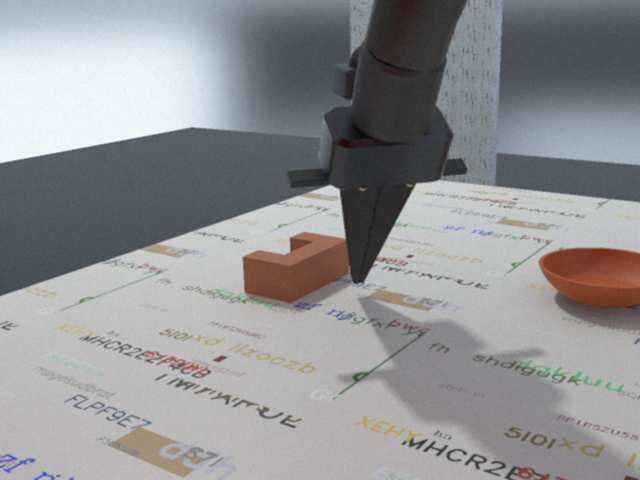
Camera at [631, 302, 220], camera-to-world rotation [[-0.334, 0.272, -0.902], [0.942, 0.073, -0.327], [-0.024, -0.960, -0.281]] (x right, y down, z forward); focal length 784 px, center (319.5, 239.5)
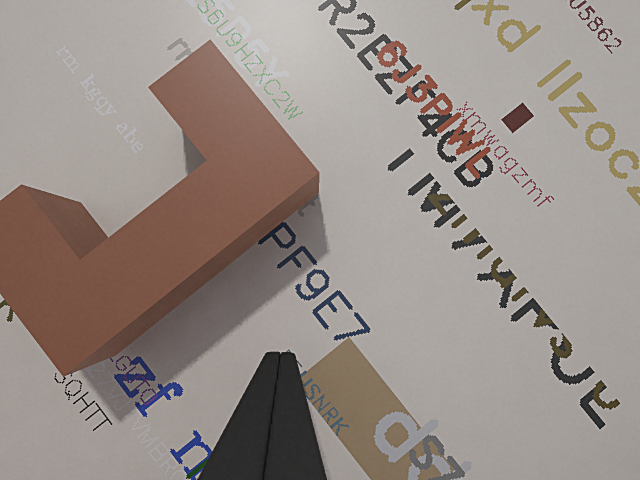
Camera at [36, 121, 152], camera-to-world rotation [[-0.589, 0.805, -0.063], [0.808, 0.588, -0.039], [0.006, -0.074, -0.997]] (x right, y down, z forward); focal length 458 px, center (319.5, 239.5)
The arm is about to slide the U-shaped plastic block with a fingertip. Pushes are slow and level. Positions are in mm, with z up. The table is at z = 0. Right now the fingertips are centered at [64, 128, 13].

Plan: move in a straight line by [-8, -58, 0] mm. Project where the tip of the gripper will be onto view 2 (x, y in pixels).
[144, 228]

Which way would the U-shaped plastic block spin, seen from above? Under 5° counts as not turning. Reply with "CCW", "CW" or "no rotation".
CW

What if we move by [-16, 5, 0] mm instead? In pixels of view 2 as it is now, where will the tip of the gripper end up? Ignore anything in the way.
[327, 328]
